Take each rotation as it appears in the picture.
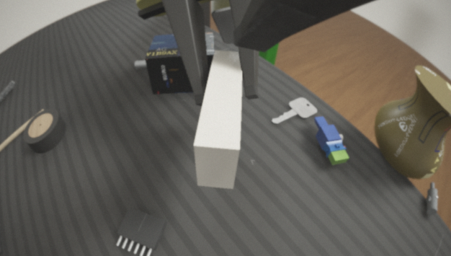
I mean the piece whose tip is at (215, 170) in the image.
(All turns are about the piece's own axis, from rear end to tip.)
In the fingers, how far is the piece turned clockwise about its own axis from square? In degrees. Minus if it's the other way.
17.8
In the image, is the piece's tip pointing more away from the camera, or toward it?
Toward
